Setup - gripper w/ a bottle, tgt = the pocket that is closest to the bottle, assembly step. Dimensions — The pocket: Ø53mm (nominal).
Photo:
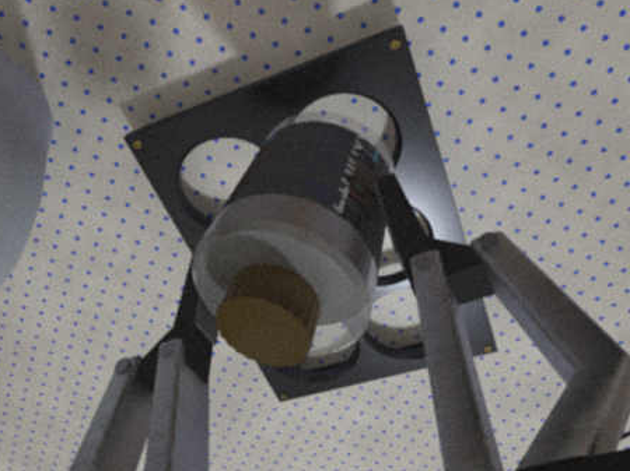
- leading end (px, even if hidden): [326, 169]
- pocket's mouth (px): [342, 147]
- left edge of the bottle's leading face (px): [268, 169]
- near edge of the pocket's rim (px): [335, 95]
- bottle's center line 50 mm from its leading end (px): [292, 255]
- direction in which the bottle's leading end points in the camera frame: [0.30, -0.53, 0.79]
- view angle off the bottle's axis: 34 degrees
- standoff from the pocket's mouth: 0.0466 m
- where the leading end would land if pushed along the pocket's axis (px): [322, 125]

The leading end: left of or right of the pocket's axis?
left

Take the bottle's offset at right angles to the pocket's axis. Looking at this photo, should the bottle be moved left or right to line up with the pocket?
It should be moved right.

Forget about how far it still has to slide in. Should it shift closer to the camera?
No

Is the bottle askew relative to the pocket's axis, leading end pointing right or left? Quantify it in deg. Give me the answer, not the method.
right, 15 degrees

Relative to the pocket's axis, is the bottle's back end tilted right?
no

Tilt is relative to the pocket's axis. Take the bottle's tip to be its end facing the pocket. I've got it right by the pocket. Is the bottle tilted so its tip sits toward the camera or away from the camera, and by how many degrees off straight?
Tip toward the camera, 4°

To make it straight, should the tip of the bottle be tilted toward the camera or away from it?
The tip should be tilted 4° away from the camera.
